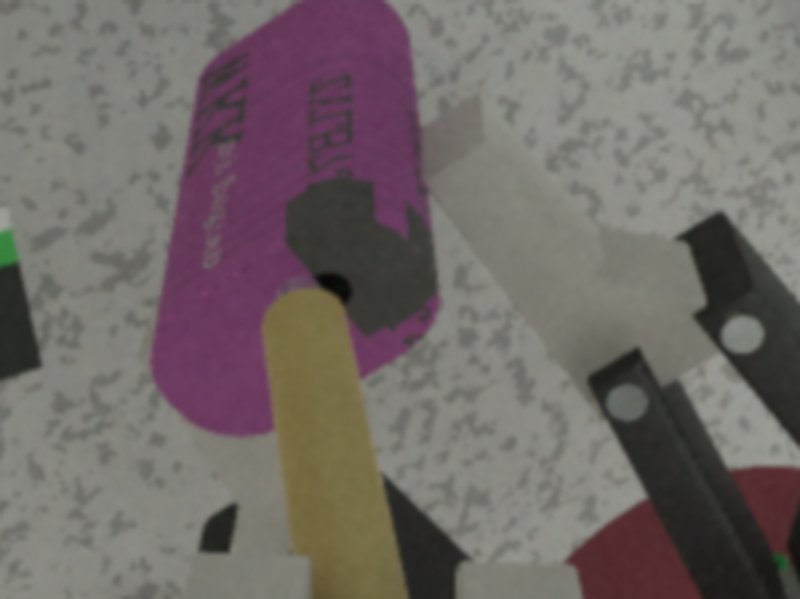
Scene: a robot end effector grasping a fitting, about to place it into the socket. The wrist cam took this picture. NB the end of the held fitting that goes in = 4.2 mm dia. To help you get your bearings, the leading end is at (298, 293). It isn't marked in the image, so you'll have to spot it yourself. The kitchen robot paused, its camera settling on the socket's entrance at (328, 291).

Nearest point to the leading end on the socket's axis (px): (328, 311)
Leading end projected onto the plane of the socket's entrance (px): (299, 274)

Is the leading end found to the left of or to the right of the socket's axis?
Left

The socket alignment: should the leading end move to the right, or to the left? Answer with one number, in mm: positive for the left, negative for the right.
-3

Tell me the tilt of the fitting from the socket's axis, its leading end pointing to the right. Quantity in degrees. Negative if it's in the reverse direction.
-8

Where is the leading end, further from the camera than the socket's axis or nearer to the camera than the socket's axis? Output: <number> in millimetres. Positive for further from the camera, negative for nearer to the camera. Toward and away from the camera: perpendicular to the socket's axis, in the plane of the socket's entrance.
-2

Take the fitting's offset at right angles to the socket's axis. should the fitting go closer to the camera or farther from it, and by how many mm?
farther from the camera, 2 mm
